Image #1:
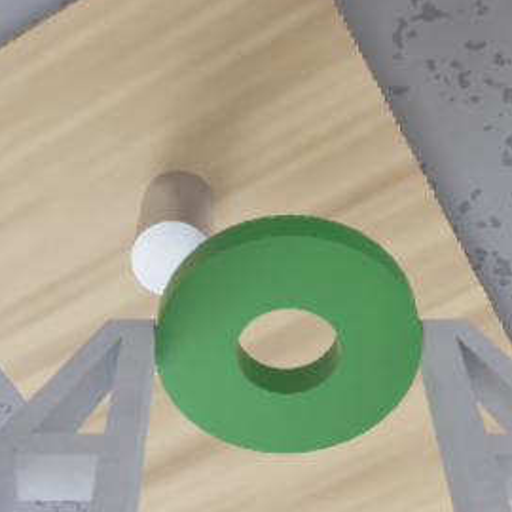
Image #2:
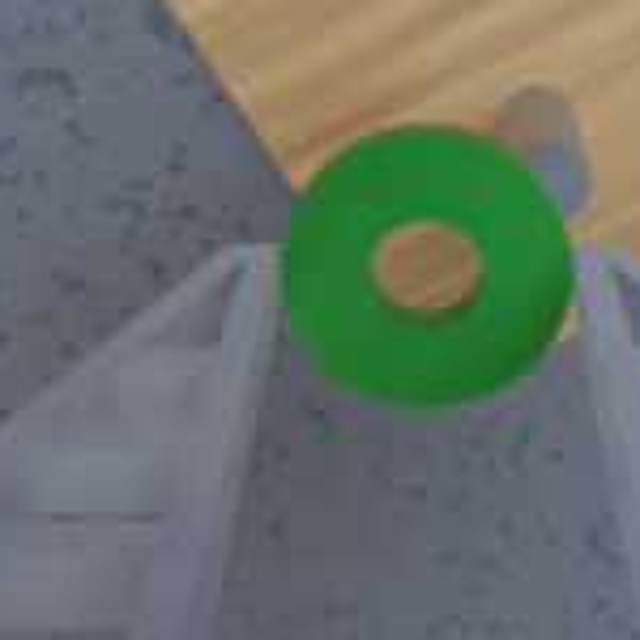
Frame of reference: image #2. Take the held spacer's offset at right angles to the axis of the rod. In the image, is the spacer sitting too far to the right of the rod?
No
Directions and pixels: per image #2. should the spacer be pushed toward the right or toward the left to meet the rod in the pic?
toward the right
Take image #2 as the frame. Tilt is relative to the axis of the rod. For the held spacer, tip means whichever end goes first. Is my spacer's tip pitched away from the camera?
Yes.
